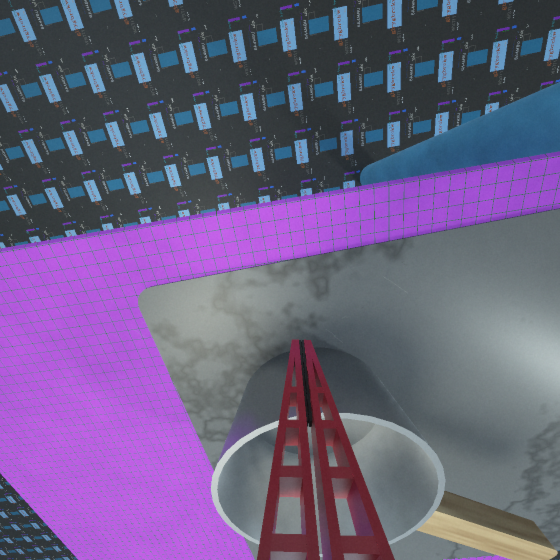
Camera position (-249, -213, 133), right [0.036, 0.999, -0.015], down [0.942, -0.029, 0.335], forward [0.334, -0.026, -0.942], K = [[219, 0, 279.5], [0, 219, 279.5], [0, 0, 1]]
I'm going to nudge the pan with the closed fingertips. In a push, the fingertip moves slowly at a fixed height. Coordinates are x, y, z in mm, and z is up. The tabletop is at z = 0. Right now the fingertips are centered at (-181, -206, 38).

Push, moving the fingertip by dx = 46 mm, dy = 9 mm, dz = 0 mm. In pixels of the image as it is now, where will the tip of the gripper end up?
(317, 409)

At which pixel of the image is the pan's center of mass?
(325, 436)

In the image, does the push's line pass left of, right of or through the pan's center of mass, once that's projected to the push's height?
Through it

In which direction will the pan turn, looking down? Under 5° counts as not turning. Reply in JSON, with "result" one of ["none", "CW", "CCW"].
{"result": "none"}

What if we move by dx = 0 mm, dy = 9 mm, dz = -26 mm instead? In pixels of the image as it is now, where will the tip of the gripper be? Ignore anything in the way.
(312, 317)

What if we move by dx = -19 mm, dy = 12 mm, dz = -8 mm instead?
(322, 302)
